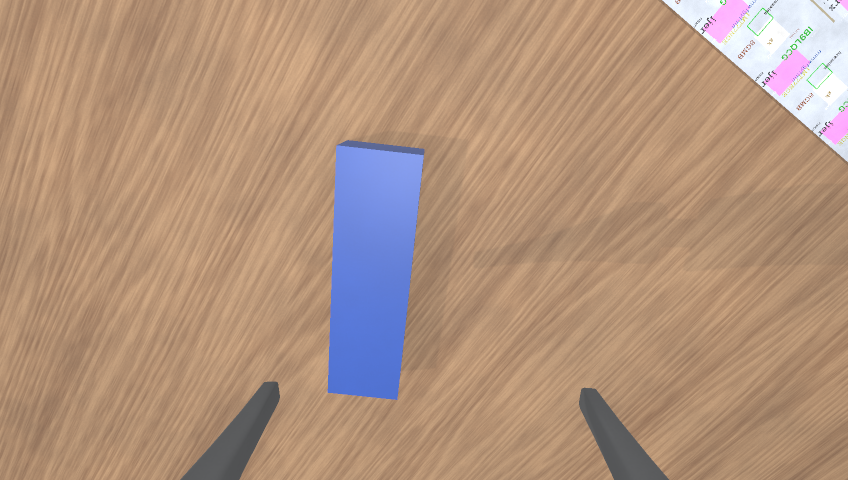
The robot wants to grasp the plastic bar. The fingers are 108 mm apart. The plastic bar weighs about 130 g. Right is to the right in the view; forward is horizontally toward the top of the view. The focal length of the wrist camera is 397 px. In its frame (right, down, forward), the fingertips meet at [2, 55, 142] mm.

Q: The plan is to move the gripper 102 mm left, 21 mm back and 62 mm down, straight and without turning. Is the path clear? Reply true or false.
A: true

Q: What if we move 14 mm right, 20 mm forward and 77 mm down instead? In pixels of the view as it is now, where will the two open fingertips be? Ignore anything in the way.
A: [354, 258] and [560, 261]

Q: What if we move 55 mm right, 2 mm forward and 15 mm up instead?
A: [430, 420] and [770, 428]

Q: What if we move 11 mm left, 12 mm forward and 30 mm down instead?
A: [276, 318] and [532, 323]
